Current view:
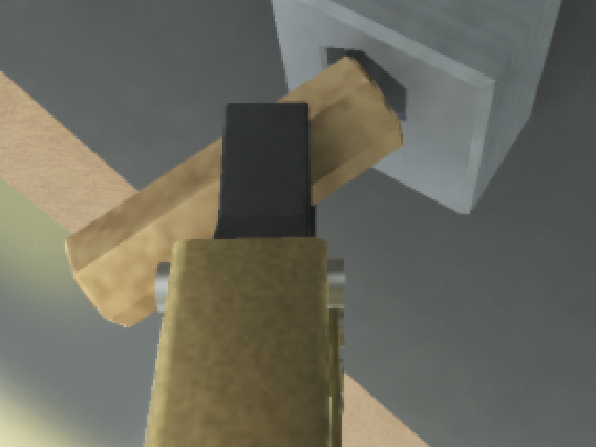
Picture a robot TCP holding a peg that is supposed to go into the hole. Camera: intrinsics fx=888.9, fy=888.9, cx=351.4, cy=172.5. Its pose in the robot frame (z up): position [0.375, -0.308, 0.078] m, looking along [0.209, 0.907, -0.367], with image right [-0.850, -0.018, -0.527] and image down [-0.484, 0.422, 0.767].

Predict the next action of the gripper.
Tilt the peg's tail end 21° right and 18° to the near side, pivoting on its leading end. Turn it 3° counterclockwise, as seen from its tail end. Move the peg 2.8 mm left and 5.1 mm to the far side. Then push it straight in.
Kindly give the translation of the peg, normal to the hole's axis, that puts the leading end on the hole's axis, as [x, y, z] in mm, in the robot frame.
[4.0, 4.2, 0.0]
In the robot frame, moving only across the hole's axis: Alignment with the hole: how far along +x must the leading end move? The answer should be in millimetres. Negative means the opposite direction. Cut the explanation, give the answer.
4.0
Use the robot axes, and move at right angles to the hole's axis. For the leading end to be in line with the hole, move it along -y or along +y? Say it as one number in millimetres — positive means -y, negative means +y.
-4.2
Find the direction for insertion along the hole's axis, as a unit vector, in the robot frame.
[0.00, 0.00, -1.00]
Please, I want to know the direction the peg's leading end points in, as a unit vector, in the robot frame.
[-0.42, -0.18, -0.89]
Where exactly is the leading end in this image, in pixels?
(378, 98)
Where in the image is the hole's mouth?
(363, 84)
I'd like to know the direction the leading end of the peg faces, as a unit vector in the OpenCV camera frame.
[0.83, -0.55, 0.07]
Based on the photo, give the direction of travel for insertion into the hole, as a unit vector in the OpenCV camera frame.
[0.53, -0.77, 0.37]
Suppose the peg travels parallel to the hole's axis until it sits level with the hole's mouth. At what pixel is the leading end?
(390, 82)
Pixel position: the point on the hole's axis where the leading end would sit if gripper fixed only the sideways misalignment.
(352, 100)
